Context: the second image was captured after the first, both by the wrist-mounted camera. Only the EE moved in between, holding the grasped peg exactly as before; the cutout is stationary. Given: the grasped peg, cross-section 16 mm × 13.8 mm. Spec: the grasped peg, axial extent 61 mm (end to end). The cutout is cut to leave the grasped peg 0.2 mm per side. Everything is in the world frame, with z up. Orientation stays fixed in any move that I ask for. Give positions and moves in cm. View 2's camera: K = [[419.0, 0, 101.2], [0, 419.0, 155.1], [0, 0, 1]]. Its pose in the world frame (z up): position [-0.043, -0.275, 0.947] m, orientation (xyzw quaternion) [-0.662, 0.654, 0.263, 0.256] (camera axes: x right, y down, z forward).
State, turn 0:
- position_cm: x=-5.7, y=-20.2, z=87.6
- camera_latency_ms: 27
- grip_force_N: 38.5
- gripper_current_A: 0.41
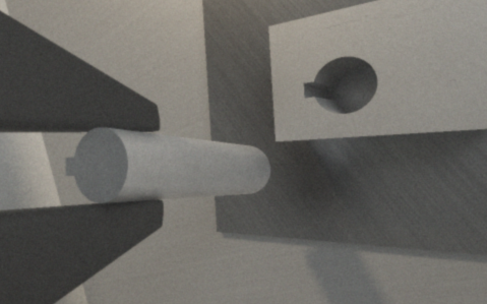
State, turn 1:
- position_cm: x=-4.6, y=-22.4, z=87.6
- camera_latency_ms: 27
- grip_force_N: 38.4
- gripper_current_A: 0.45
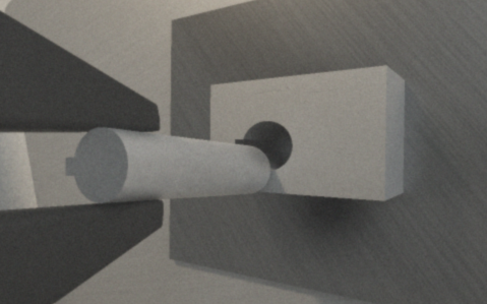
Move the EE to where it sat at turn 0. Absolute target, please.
x=-5.7, y=-20.2, z=87.6
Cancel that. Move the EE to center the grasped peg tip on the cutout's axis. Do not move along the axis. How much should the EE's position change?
x=0.7, y=-0.5, z=0.0
